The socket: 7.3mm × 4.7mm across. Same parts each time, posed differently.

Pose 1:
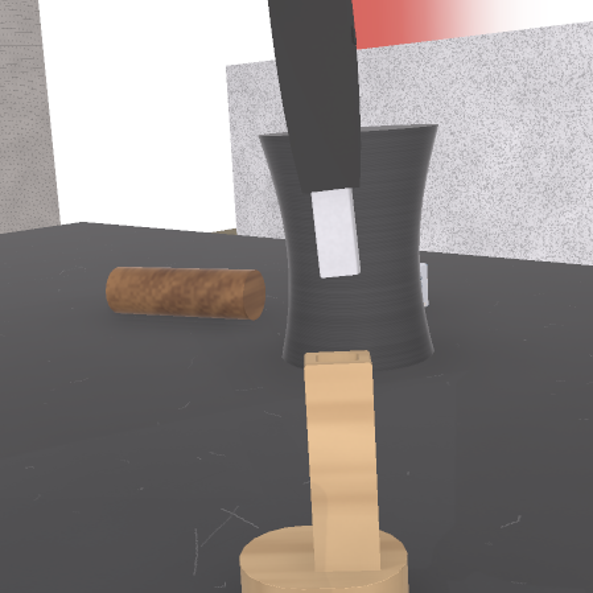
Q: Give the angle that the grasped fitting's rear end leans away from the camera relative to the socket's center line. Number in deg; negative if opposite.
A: 6
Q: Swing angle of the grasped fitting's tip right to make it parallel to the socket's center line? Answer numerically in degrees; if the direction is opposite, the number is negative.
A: -4
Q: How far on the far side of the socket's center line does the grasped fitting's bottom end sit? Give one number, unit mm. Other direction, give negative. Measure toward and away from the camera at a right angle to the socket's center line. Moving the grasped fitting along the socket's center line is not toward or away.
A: -0.1
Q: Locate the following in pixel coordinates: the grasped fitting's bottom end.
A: (340, 275)
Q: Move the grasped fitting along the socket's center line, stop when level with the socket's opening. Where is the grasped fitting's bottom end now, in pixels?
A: (344, 357)
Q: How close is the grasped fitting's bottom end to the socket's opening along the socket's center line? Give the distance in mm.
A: 14.2 mm

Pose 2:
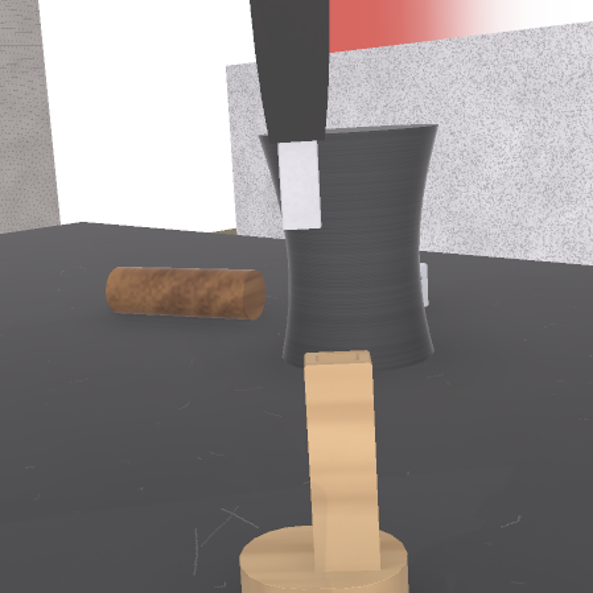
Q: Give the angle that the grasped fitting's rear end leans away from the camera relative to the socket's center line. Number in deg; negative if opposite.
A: 0
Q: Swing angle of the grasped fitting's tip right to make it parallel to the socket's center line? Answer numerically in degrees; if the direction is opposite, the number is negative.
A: 0
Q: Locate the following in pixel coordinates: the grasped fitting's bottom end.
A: (302, 227)
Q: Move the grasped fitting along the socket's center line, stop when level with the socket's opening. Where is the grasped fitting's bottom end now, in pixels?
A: (309, 358)
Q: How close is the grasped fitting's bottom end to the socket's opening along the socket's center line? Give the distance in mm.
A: 22.5 mm

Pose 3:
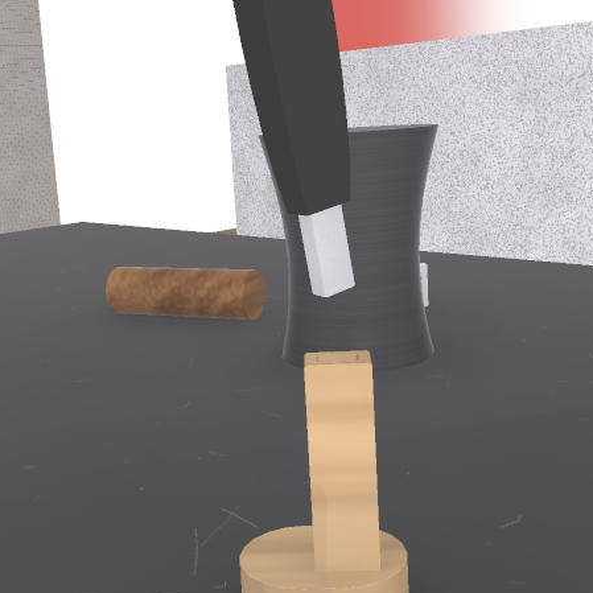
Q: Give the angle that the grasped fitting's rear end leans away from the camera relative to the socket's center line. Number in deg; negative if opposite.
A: -7
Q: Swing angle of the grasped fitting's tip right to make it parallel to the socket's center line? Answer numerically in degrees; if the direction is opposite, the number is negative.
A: -7
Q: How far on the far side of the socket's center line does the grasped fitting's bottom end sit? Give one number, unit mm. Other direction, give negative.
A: -2.2
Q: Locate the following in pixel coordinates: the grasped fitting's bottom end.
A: (334, 290)
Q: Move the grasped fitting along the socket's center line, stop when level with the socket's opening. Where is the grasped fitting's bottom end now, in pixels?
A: (337, 361)
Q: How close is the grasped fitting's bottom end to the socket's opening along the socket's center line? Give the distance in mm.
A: 12.2 mm

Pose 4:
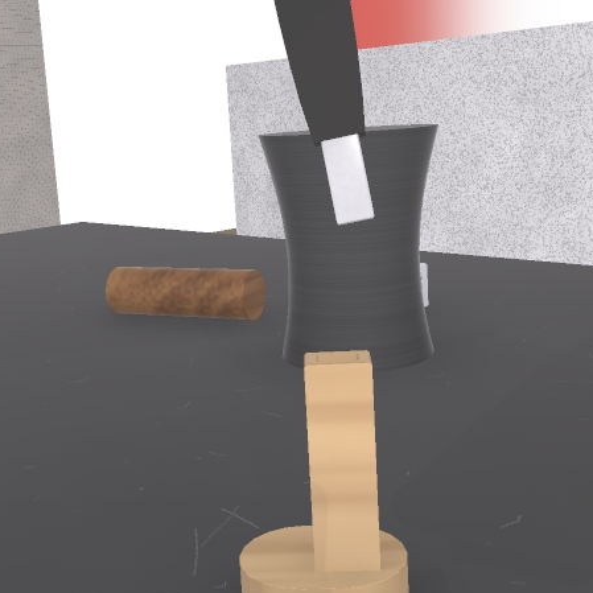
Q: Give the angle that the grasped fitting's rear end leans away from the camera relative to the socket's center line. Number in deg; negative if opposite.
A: 11
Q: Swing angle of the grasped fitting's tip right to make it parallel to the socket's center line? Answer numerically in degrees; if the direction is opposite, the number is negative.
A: -8
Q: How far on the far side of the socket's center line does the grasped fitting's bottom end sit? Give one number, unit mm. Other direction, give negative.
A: 4.7
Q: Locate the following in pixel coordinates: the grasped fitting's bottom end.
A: (356, 221)
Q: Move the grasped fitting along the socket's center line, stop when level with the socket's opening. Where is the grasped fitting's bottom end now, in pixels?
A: (361, 349)
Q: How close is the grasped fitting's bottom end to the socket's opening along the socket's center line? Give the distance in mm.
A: 22.6 mm

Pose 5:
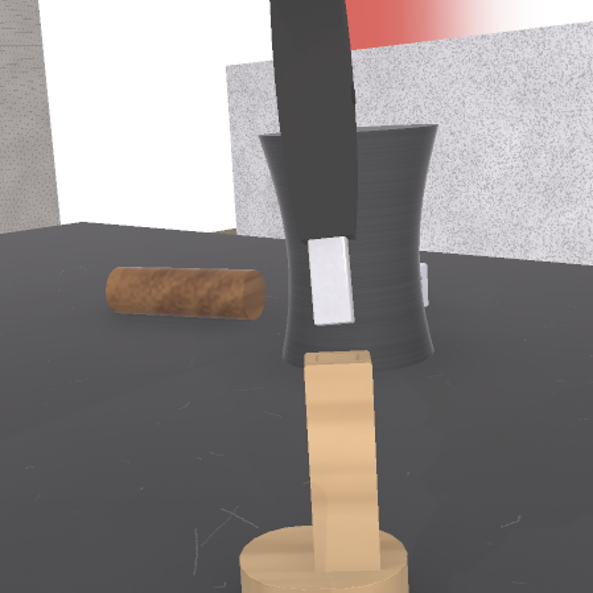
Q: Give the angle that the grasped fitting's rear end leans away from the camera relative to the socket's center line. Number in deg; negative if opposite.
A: 17
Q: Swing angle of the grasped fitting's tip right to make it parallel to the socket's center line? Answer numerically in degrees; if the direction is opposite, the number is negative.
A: -2
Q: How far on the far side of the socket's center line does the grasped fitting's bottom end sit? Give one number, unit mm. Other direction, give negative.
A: -1.4
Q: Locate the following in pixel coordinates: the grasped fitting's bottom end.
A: (334, 323)
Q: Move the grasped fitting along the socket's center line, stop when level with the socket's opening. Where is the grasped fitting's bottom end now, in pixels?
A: (336, 359)
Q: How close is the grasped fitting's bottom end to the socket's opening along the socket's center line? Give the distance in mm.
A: 6.3 mm

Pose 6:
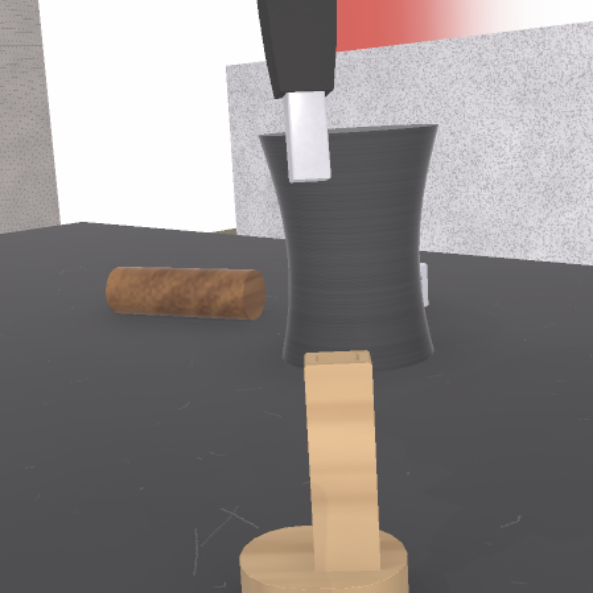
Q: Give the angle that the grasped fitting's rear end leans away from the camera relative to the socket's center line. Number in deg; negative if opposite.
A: 11
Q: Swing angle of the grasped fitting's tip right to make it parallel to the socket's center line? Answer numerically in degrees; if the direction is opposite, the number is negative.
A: -1
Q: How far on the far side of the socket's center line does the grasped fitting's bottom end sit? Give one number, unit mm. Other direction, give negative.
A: 0.0
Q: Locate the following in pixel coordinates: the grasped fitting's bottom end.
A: (310, 180)
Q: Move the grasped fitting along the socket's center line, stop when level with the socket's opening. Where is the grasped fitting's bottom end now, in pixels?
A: (319, 358)
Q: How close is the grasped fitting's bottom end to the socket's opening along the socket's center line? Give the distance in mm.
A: 30.3 mm

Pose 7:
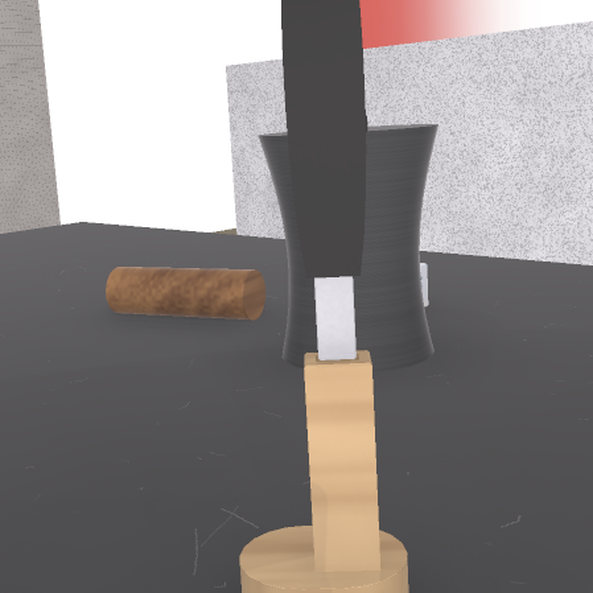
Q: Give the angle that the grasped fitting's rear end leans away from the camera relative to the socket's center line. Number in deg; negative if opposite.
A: 0
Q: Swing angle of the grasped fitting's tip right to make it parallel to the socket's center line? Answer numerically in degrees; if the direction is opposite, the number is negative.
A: 0
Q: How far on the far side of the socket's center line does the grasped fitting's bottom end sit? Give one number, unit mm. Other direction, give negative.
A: 0.0
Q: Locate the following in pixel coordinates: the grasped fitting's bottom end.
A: (337, 356)
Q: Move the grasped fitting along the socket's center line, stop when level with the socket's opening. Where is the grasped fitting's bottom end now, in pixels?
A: (337, 357)
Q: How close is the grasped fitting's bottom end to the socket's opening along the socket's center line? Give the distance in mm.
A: 0.2 mm

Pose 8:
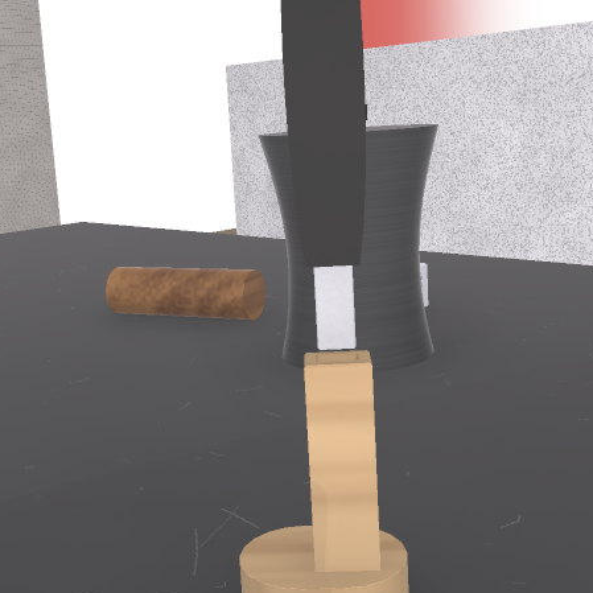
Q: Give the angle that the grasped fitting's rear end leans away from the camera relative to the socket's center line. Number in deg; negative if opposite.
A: 0
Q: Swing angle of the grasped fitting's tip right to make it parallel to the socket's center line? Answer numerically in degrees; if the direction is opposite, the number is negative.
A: 0
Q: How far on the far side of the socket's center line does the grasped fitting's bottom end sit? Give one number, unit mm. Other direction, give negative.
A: 0.0
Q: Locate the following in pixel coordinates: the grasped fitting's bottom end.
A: (336, 346)
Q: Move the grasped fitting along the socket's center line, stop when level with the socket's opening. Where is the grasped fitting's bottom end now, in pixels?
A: (337, 357)
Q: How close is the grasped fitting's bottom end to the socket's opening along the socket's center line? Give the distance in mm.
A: 2.0 mm
